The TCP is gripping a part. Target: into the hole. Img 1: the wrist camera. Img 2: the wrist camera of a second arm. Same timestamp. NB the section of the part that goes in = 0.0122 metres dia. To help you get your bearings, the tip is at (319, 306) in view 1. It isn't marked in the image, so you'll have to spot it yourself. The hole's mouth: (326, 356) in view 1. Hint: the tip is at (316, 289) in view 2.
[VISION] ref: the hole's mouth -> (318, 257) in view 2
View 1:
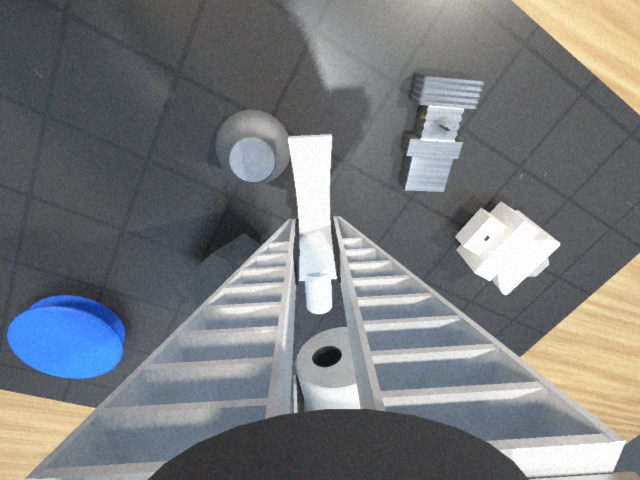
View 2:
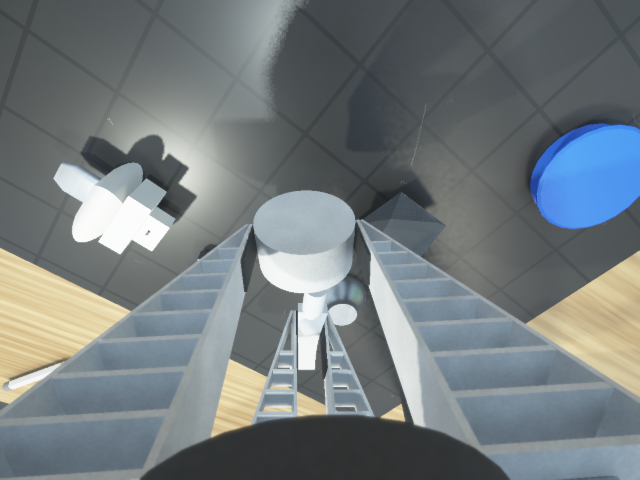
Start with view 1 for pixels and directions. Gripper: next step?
Tilt the part's tail end 8 degrees to the left, pivoting on its tip. Move the part 1.6 mm to the left and 3.1 mm toward the viewer. Then slide it straight in.
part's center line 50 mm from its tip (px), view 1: (313, 208)
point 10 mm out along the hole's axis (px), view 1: (323, 340)
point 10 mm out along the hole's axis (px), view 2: (318, 271)
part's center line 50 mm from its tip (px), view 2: (306, 340)
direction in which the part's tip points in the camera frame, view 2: [0.13, -0.75, -0.65]
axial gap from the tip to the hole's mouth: 27.4 mm
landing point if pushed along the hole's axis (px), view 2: (315, 252)
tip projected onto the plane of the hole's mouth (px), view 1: (329, 351)
